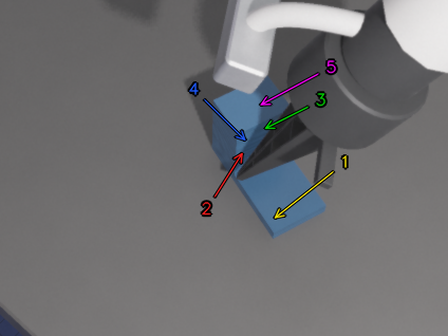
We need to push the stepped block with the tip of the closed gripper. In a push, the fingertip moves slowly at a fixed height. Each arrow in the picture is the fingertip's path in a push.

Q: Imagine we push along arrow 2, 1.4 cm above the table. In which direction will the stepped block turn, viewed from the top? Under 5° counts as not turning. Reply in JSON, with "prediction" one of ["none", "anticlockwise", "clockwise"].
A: {"prediction": "clockwise"}
